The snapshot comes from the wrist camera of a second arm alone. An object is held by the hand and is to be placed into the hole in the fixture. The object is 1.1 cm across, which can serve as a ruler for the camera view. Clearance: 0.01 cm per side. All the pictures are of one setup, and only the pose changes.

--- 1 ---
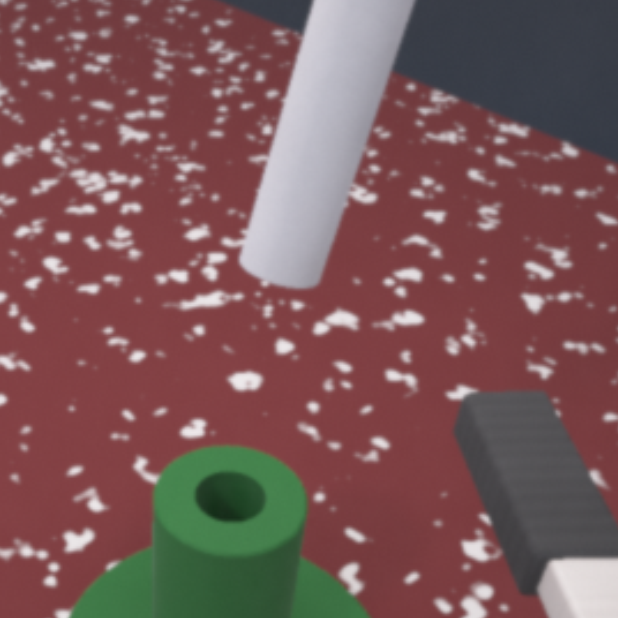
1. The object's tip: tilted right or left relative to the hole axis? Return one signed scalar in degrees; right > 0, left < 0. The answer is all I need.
-10.9
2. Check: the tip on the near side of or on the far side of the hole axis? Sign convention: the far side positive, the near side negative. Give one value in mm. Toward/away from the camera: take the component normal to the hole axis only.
5
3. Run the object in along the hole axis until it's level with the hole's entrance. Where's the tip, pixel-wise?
(257, 477)

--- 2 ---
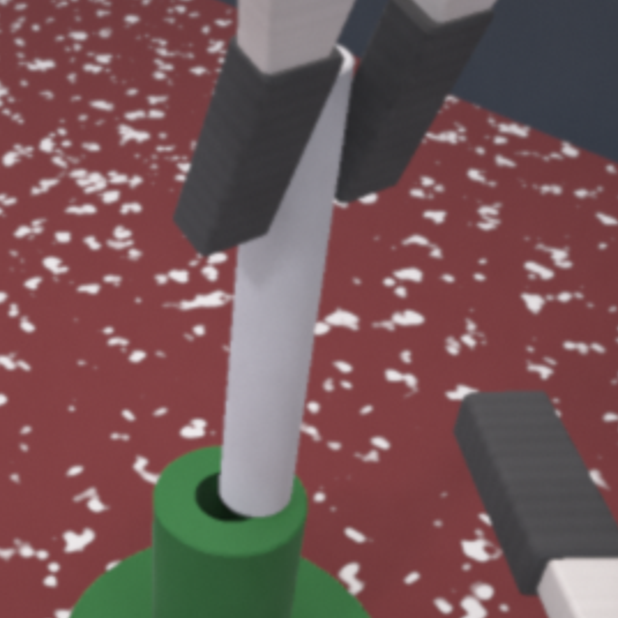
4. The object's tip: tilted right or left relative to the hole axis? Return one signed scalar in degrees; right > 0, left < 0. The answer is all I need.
-0.2
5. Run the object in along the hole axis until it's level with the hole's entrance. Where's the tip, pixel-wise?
(254, 498)

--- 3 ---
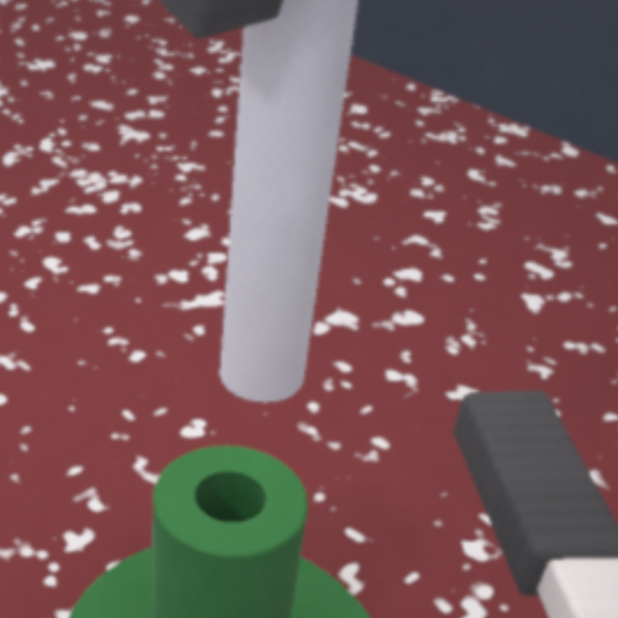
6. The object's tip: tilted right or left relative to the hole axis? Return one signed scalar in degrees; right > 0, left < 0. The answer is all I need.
-0.2
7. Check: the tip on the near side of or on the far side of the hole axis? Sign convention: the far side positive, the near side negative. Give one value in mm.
-5
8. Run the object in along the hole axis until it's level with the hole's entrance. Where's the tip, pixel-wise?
(246, 522)

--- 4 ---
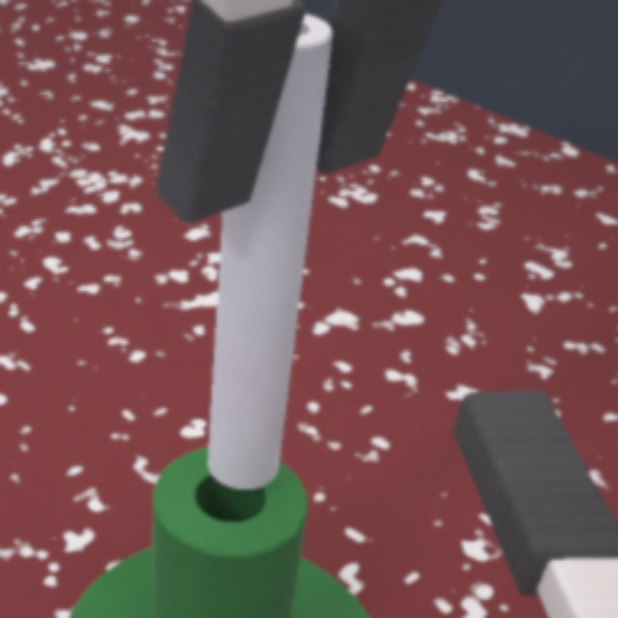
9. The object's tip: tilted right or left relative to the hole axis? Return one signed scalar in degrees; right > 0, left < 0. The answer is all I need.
0.0
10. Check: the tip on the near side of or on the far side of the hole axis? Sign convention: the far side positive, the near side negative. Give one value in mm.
4
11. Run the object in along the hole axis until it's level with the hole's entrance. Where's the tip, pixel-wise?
(241, 479)

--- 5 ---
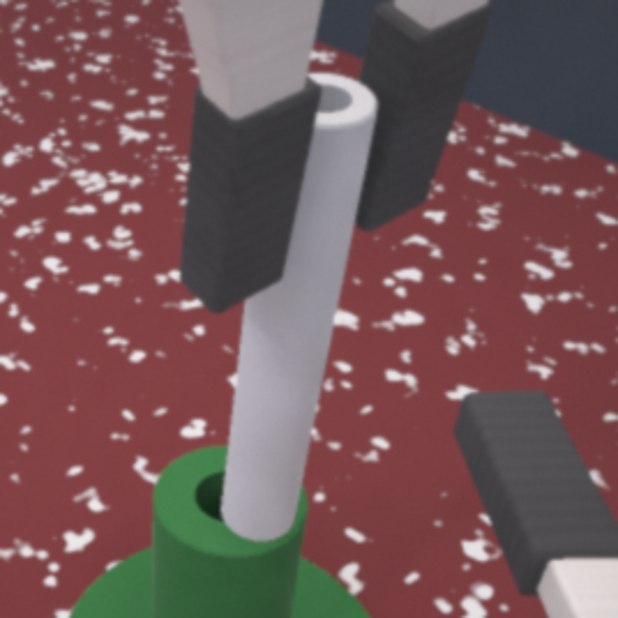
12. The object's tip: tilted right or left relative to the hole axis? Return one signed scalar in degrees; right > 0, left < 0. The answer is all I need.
-1.5
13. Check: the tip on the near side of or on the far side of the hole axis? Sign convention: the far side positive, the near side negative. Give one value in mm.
-5
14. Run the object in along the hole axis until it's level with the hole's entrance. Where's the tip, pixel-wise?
(257, 520)

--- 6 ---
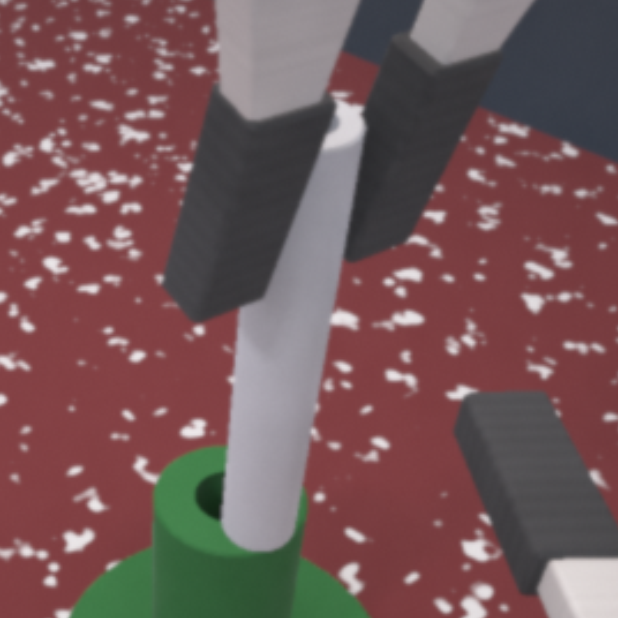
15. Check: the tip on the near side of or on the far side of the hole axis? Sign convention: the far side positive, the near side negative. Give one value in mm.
-5
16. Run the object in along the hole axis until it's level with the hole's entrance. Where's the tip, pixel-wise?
(257, 524)

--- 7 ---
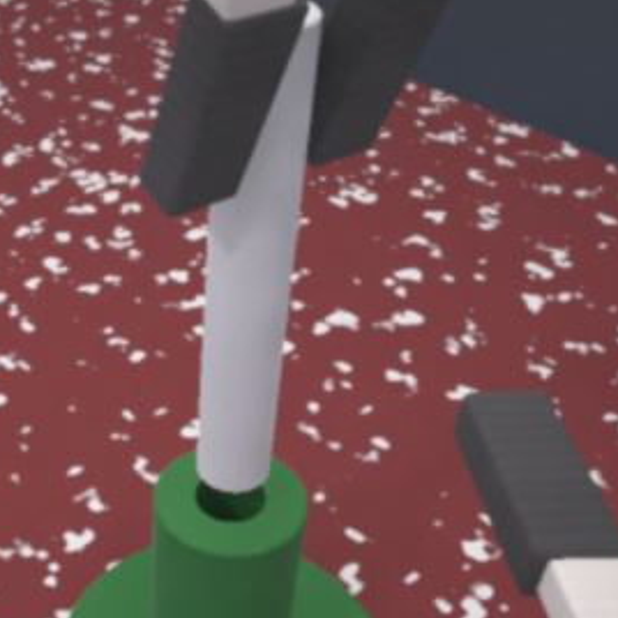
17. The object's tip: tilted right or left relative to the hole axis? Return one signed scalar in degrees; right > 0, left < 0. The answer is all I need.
0.0
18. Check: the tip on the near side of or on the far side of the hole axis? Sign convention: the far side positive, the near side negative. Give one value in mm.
0
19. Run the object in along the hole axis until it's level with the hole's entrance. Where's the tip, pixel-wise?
(230, 496)

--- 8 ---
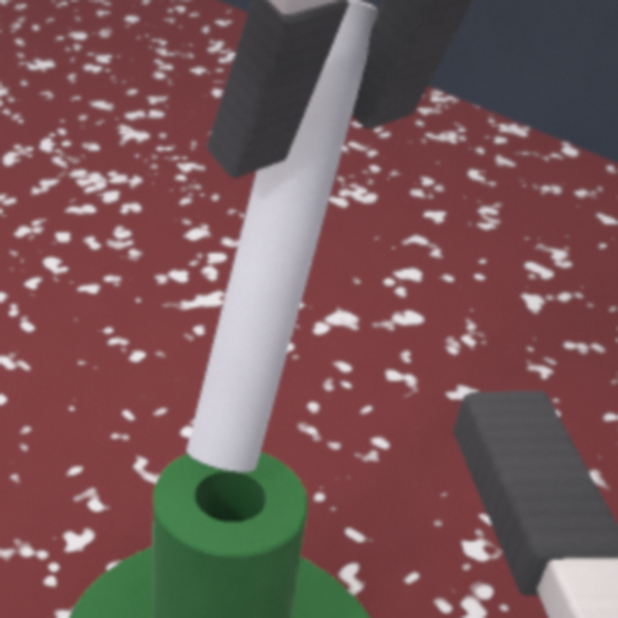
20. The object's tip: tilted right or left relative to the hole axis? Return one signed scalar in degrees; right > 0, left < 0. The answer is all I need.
-9.9
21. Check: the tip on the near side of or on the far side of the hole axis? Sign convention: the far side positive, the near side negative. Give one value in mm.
3
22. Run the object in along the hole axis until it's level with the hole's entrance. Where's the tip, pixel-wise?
(219, 480)
